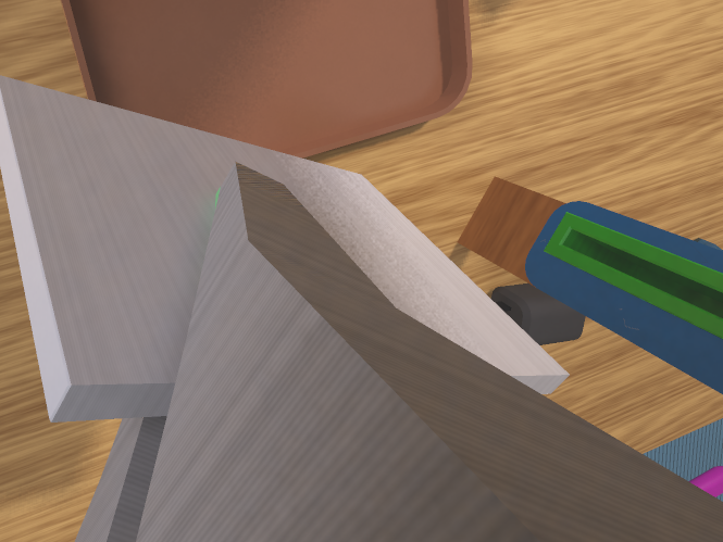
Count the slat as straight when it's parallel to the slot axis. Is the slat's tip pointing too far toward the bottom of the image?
No

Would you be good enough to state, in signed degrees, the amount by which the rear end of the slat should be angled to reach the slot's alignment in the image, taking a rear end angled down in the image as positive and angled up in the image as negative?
-7.6°

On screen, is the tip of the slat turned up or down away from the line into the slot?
up

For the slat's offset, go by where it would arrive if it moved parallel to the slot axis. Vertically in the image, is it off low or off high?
Low

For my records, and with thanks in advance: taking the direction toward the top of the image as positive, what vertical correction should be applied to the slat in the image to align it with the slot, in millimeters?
+21.4 mm

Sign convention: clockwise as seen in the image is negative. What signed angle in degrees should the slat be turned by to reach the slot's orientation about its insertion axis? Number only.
14.2

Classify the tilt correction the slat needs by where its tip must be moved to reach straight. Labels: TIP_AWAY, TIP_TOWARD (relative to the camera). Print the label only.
TIP_TOWARD

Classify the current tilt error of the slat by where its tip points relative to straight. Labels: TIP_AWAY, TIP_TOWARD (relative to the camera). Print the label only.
TIP_AWAY

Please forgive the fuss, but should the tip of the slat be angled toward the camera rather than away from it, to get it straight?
Yes
